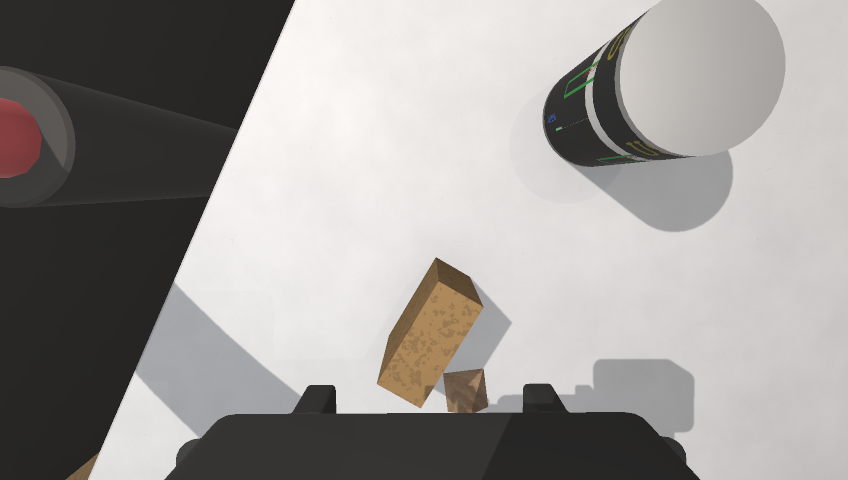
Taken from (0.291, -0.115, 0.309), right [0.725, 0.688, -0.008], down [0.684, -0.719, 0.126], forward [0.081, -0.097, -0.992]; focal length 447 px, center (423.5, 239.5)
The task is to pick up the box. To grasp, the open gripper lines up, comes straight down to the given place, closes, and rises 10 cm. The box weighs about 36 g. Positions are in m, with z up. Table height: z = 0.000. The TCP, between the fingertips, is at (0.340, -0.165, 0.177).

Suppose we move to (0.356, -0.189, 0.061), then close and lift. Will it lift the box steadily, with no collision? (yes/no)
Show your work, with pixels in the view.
Open fingertips: (370, 355) and (470, 354)
Their height above the table: 0.061 m
Way in: clear.
The fingers overlap it by 0.016 m from their tips.
Width at the pads: 0.039 m
Once gripped, the pads press on it about 5° from head-on.
Weight: about 36 g
Center of mass: (429, 323), 0.013 m horizontally from the middle of where it's gripped
The pads can hold that.
Answer: yes
